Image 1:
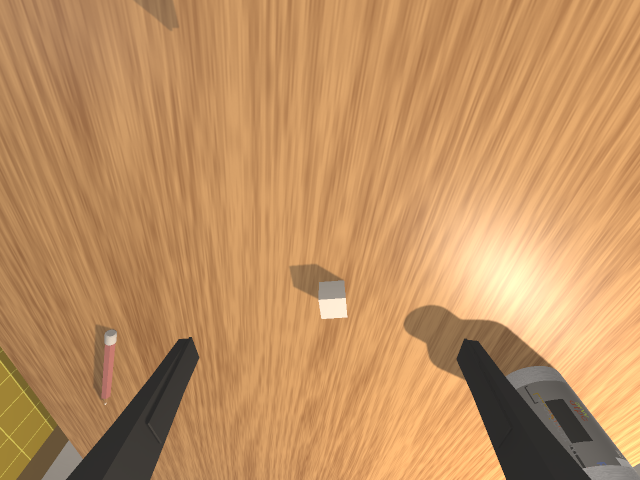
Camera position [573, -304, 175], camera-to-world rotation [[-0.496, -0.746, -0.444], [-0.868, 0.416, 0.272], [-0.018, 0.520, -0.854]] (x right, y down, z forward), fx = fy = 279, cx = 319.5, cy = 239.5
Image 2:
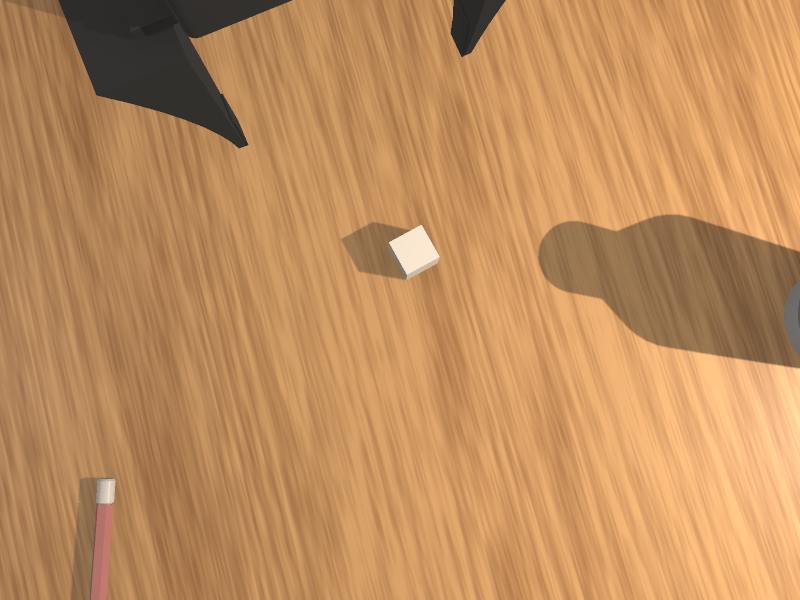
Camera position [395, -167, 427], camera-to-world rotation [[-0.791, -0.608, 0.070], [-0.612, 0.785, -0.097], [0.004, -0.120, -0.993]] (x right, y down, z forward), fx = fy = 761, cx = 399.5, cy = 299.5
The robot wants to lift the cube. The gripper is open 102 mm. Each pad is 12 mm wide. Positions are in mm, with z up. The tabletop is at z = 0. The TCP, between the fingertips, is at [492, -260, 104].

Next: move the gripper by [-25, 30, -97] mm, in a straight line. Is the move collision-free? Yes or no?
Yes

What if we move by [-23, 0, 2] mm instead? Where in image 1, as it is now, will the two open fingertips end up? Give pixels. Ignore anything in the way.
[232, 382] and [477, 385]

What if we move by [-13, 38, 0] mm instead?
[153, 388] and [382, 391]

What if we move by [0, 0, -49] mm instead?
[232, 270] and [422, 270]

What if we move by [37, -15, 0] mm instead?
[152, 265] and [477, 265]

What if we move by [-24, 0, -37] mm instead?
[253, 314] and [443, 314]

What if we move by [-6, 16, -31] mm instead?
[204, 311] and [405, 312]

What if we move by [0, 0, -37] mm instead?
[225, 285] and [429, 285]
